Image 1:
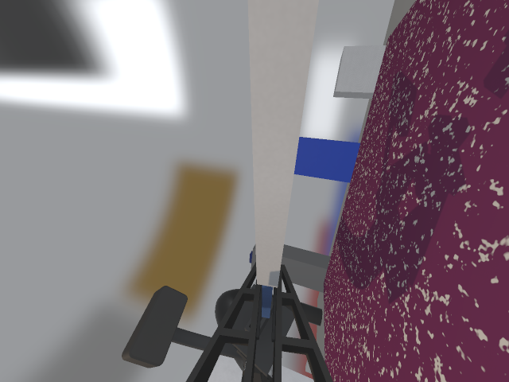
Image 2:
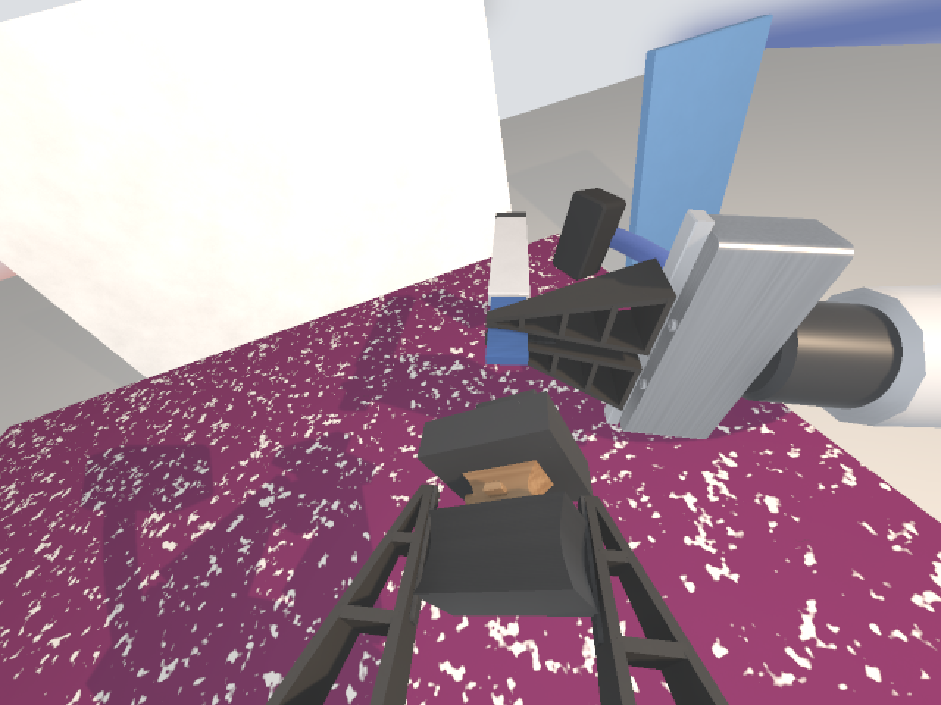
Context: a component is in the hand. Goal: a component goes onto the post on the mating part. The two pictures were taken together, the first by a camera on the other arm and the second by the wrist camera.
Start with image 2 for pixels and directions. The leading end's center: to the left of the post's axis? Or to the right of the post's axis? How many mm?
right, 1.5 mm

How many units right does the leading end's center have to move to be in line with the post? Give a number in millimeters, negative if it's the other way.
-1.5

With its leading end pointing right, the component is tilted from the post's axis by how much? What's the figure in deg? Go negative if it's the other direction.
0

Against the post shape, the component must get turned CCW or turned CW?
CW

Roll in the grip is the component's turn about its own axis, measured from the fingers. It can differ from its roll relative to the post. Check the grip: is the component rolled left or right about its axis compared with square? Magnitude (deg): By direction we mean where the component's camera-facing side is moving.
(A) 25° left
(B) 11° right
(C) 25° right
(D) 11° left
A

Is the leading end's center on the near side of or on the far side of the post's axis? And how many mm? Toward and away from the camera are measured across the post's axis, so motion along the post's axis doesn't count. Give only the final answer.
near side, 4.6 mm

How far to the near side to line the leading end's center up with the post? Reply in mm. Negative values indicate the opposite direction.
-4.6
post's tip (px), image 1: [267, 300]
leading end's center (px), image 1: [259, 315]
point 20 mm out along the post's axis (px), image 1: [266, 311]
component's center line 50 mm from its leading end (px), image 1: [259, 334]
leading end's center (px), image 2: [509, 403]
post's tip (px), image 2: [506, 361]
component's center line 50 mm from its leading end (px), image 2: [505, 562]
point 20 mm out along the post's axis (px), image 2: [505, 398]
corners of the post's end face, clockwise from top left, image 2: [485, 356], [528, 357], [527, 365], [485, 364]
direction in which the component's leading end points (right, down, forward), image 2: [0.10, -0.67, 0.73]
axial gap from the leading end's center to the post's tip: 26.1 mm
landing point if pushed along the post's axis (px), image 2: [510, 353]
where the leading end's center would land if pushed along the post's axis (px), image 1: [259, 301]
